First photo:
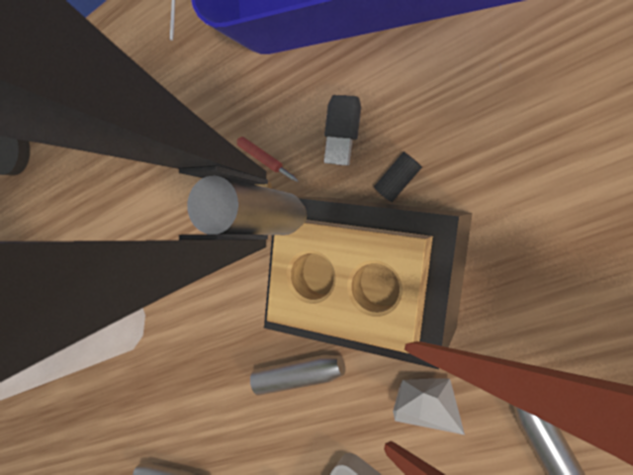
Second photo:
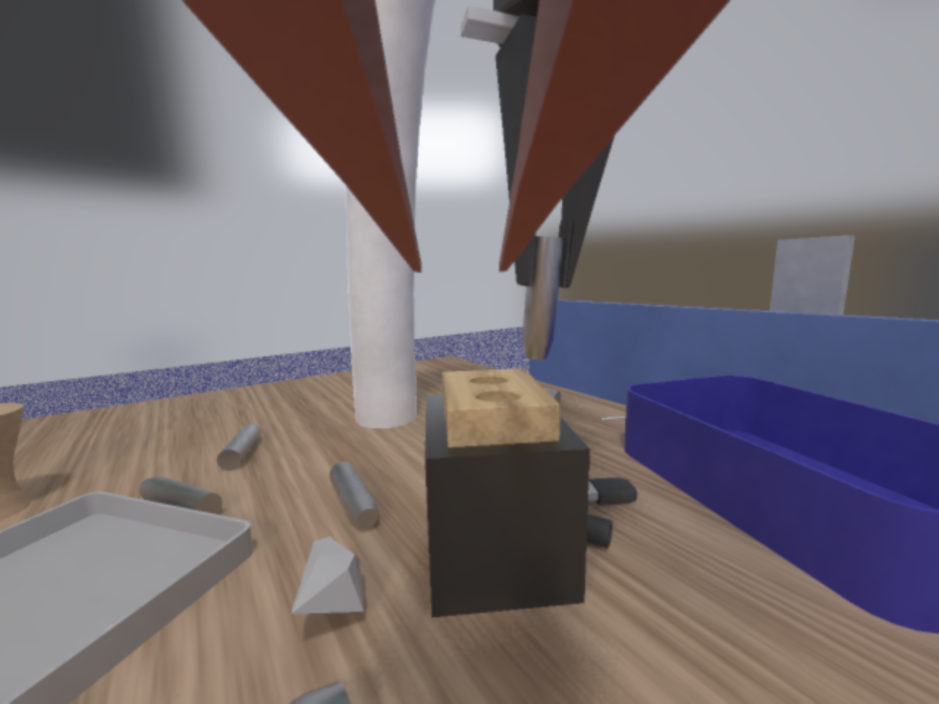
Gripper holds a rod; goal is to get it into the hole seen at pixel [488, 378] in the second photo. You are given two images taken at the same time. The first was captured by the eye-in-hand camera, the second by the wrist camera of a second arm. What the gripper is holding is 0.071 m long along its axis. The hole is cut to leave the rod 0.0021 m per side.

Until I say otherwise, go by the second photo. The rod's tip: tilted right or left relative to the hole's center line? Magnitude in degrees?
5° left
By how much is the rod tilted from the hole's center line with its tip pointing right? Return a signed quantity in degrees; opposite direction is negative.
-5
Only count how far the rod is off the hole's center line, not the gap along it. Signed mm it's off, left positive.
-28 mm
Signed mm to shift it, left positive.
28 mm
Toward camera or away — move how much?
13 mm toward the camera.
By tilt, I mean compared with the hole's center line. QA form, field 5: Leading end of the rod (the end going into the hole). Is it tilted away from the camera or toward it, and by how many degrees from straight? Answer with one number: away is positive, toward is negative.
2°
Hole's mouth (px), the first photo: [310, 277]
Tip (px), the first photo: [293, 215]
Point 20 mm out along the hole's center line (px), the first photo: [293, 283]
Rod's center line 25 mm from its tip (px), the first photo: [271, 212]
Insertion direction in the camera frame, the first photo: [0.39, -0.07, 0.92]
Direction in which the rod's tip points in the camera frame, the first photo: [0.33, 0.00, 0.94]
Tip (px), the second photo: [535, 357]
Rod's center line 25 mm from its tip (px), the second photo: [539, 316]
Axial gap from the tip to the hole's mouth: 10 mm
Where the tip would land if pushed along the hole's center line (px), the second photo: [535, 373]
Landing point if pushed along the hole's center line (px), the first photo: [302, 214]
